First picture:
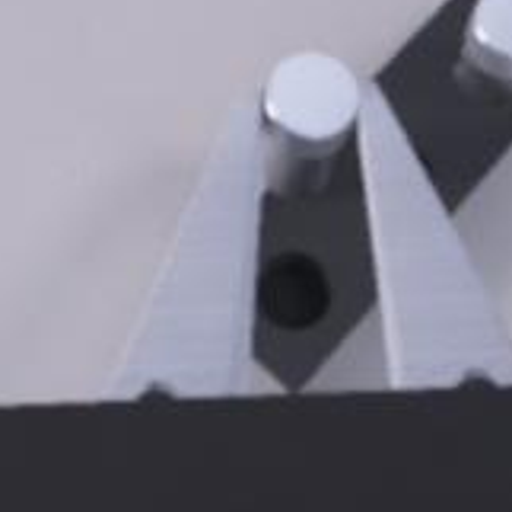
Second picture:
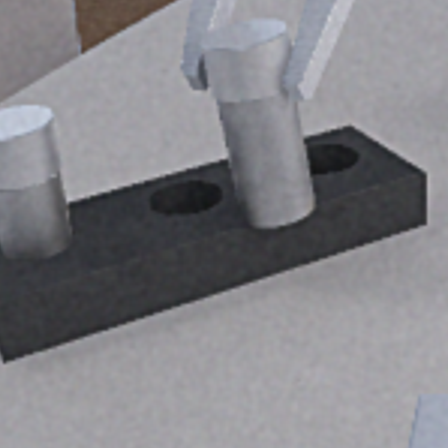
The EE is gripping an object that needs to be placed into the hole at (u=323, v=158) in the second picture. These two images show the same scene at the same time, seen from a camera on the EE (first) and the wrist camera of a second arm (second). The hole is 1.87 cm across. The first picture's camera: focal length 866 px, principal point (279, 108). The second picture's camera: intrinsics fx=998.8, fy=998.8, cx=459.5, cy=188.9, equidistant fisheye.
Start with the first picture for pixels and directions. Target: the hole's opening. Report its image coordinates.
(293, 290)

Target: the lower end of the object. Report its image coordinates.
(294, 166)

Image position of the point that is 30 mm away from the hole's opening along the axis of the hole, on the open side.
(293, 263)

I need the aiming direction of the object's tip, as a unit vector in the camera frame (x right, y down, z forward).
[-0.07, 0.41, 0.91]

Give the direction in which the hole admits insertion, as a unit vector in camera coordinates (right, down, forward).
[0.01, 0.38, 0.93]

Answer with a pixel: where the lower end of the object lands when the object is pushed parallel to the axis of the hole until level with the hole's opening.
(294, 167)

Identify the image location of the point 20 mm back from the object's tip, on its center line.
(302, 136)

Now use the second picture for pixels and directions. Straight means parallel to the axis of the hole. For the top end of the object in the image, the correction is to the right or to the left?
right

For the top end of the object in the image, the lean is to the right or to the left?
left

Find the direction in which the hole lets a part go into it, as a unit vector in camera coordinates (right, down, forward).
[0.01, 0.90, 0.44]

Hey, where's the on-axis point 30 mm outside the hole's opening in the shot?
(316, 47)

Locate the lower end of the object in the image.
(277, 208)

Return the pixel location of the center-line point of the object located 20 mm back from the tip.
(262, 130)

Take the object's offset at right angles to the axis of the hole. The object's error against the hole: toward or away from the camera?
Toward

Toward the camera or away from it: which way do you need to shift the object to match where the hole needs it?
Away

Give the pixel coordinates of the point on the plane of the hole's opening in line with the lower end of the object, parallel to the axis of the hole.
(278, 212)

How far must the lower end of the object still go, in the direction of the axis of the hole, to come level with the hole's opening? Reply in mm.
1 mm

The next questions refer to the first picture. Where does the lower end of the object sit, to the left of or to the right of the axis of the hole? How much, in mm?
0 mm

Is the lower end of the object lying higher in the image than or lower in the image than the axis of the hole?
Higher

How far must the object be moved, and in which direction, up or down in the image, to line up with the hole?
31 mm down
